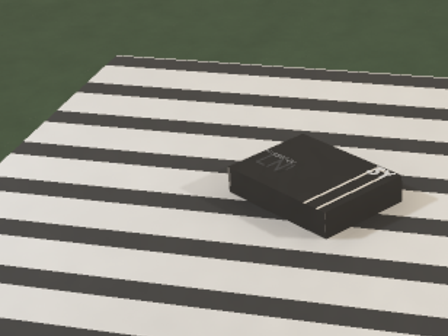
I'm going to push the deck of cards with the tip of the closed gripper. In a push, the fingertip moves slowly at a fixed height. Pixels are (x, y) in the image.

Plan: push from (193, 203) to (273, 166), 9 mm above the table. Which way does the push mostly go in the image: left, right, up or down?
right

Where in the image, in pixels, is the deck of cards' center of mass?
(314, 183)

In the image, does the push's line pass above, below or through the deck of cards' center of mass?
Above it

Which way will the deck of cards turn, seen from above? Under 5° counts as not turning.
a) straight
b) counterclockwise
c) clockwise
c
